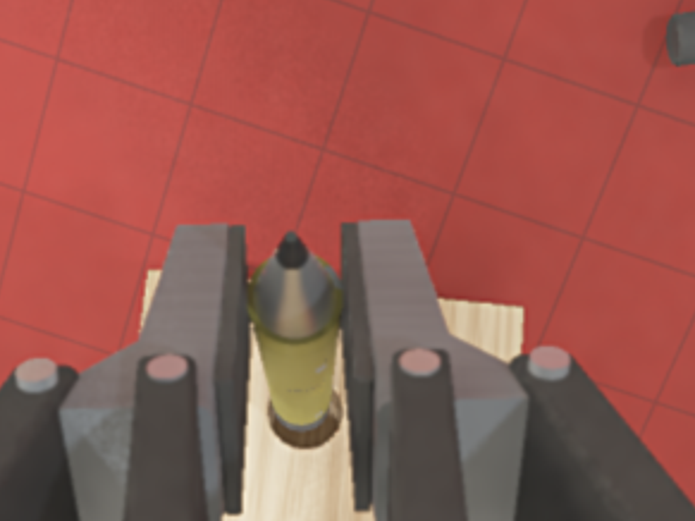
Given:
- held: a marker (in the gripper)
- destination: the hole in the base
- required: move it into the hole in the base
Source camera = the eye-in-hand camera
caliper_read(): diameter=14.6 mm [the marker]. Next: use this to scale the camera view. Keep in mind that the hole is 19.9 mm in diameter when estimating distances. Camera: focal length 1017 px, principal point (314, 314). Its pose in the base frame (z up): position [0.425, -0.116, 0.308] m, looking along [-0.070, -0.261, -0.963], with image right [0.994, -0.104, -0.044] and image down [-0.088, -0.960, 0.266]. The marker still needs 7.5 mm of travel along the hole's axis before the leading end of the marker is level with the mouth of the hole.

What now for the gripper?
It's lined up and straight, so push it straight in.

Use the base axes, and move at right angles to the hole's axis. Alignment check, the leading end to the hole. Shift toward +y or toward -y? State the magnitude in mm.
-y, 1.1 mm

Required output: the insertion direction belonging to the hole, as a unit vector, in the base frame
[-0.09, -0.47, -0.88]

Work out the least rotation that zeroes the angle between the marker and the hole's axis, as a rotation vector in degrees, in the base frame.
[0, 0, 0]

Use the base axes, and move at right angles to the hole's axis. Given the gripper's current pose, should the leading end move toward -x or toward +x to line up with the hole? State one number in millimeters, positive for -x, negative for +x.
-0.8

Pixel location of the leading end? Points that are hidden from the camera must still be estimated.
(301, 403)

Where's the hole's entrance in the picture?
(305, 411)

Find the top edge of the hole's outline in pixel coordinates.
(305, 374)

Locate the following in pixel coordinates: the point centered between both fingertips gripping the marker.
(294, 284)

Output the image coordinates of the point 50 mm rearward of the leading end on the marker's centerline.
(299, 369)

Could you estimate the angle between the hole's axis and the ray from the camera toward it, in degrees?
8°

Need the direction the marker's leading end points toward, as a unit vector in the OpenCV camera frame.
[0.00, 0.23, 0.97]

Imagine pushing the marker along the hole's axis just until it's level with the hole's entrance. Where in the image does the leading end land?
(301, 407)

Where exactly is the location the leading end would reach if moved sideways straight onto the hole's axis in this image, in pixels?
(305, 407)

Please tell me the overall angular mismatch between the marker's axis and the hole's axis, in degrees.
0°
